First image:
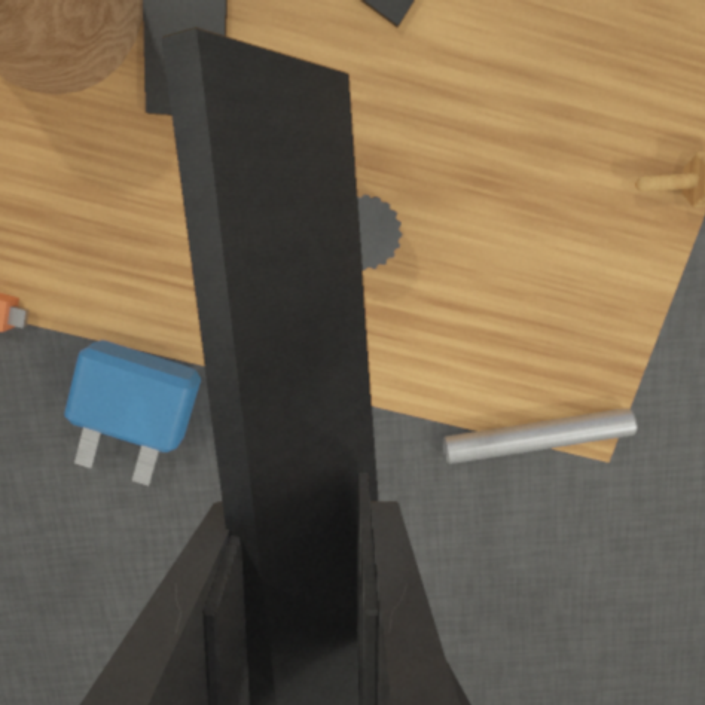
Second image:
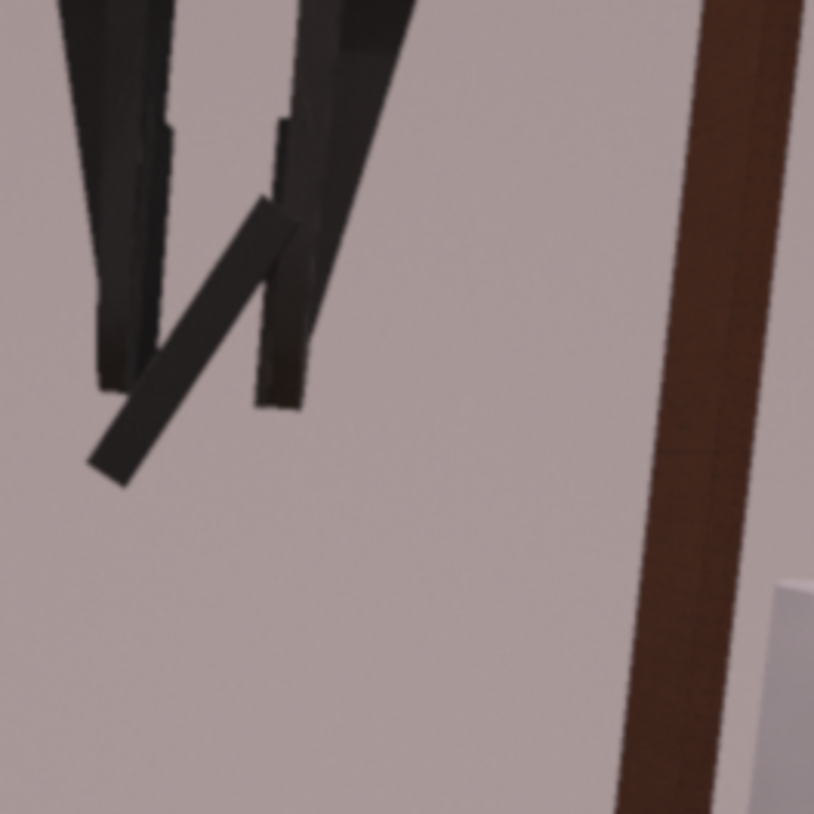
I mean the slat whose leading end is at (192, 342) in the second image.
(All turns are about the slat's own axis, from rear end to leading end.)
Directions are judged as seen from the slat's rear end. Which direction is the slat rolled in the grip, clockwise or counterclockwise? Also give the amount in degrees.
29° counterclockwise

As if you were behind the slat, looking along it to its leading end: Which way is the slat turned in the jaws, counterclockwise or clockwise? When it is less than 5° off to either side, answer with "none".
counterclockwise

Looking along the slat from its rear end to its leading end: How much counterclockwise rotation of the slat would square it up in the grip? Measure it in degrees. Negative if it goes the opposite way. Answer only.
-29

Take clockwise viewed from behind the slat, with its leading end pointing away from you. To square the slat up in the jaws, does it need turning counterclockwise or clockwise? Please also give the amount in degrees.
29° clockwise
